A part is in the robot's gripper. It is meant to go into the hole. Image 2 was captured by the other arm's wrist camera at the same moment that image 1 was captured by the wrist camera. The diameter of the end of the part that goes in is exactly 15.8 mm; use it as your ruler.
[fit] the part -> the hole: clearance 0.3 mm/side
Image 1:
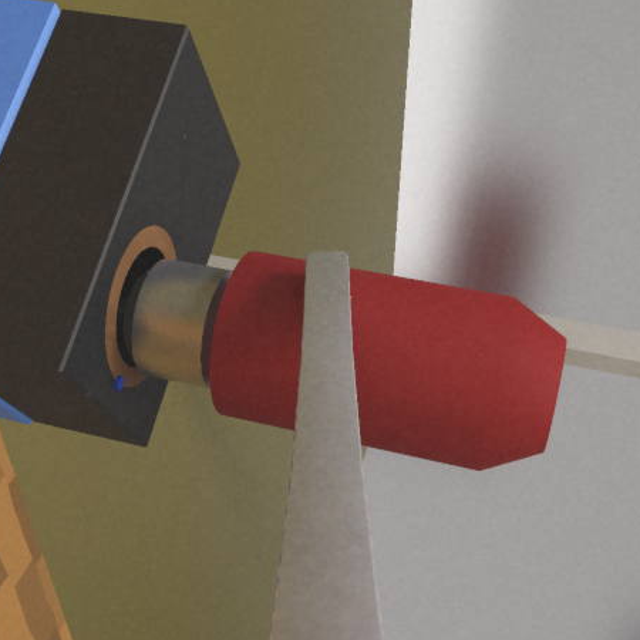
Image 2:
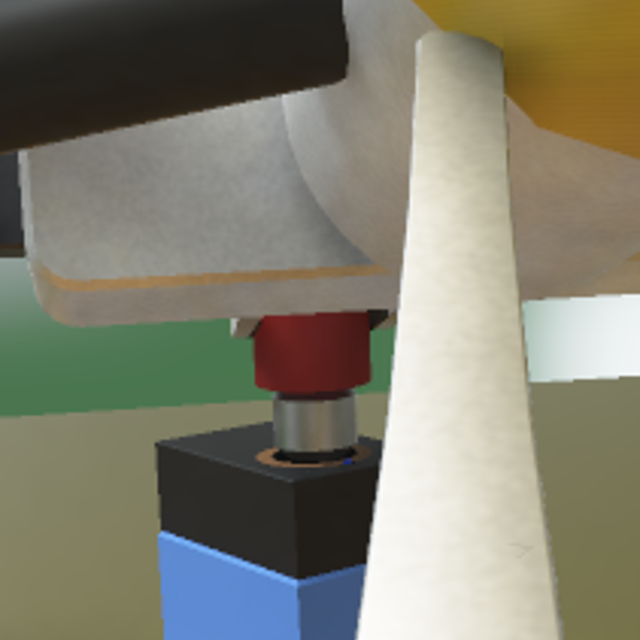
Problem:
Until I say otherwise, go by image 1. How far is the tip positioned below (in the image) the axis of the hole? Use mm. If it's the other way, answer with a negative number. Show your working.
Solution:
Tip at (142, 314), hole at (144, 307)
Gap along the axis ≈ 0.2 mm
Pushed straight in, it lands at (141, 313)
Its miss has a component of 7.2 px down in the image
Scale that way ≈ 7.49 px/mm
Offset = 7.2 / 7.49 = 1.0 mm
=> 1.0
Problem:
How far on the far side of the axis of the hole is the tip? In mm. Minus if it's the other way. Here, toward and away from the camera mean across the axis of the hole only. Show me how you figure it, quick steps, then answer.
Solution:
Image 1: tip at (142, 314), hole at (144, 307)
Image 2: tip at (316, 454), hole at (314, 454)
Let g be the gap along the axis, d the offset away from image 1's camera, and s the offset downward in image 1
s ≈ 1.0 mm
In image 1 it looks -0.1 mm out along the axis: 0.92 g + 0.4 d = -0.1
In image 2 it looks 0.5 mm across the axis (right is positive): 0.59 d + 0.81 s = 0.5
Solving: g = 0.1 mm, d = -0.5 mm
=> -0.5
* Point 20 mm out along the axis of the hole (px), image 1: (286, 335)
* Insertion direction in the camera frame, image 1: [-0.96, -0.19, 0.20]
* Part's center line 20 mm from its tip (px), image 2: (312, 350)
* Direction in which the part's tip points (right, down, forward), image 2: [0.03, 0.98, 0.19]
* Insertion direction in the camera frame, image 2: [0.03, 0.98, 0.19]
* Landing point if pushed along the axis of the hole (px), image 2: (316, 455)
